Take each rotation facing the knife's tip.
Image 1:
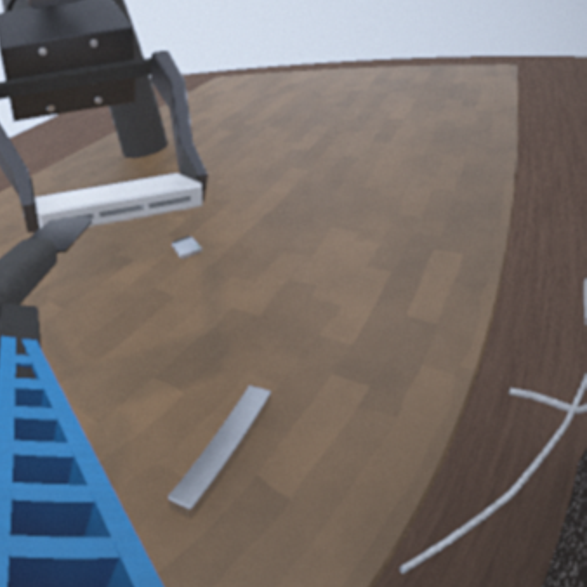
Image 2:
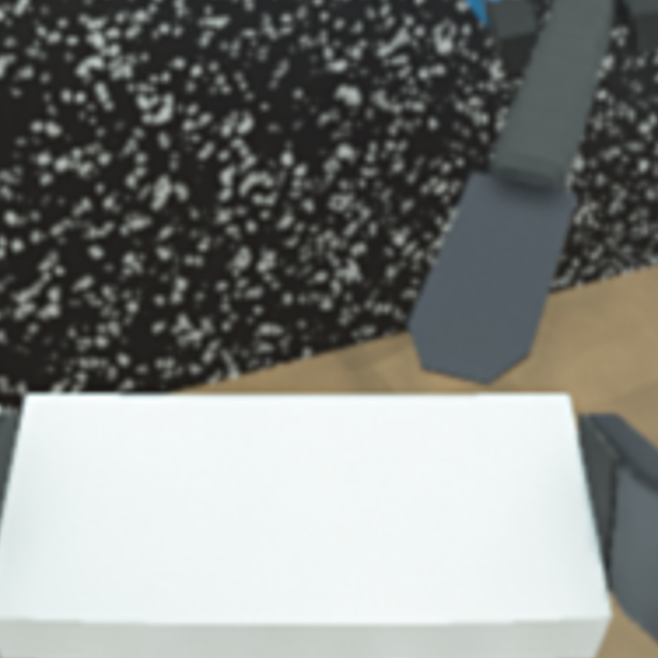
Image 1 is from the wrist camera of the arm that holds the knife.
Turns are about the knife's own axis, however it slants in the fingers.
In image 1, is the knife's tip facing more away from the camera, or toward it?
away
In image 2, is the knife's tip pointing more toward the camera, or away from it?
toward
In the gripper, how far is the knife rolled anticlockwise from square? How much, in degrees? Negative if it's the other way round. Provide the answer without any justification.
-12
